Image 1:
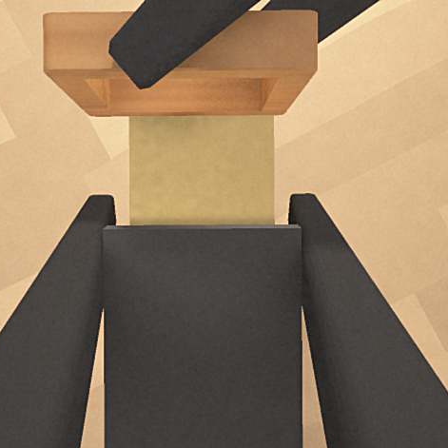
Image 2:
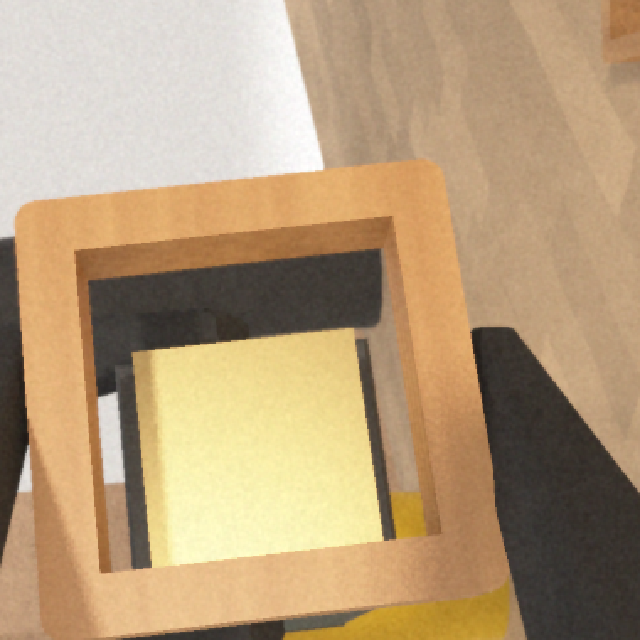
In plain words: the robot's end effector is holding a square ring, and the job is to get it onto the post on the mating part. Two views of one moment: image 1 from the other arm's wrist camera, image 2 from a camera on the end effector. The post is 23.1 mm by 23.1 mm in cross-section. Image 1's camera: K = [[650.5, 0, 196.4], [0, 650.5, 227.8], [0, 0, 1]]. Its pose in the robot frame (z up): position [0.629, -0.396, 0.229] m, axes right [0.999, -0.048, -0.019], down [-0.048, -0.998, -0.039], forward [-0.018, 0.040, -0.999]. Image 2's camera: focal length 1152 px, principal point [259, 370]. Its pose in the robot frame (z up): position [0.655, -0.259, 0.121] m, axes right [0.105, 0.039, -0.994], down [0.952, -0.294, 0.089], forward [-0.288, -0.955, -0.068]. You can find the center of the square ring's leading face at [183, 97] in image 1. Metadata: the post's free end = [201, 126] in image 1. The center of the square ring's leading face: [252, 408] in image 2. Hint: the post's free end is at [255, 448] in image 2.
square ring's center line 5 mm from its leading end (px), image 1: [183, 69]
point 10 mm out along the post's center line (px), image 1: [201, 70]
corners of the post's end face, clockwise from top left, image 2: [132, 352], [353, 327], [384, 549], [152, 576]
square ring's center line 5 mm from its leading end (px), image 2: [252, 396]
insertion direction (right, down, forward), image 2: [0.00, 0.25, 0.97]
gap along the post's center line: 5.2 mm
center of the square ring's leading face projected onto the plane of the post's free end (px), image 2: [253, 419]
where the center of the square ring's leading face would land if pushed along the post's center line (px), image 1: [184, 126]
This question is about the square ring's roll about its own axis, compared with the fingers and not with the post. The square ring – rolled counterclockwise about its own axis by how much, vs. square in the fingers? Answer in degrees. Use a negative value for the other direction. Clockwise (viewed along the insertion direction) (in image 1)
6.2
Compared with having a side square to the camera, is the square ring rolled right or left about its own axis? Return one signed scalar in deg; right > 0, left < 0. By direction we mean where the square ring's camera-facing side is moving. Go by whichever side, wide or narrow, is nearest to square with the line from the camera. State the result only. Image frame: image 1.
-1.5
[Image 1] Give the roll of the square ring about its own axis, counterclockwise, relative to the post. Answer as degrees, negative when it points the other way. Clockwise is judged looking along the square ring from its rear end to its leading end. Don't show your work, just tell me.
0.0
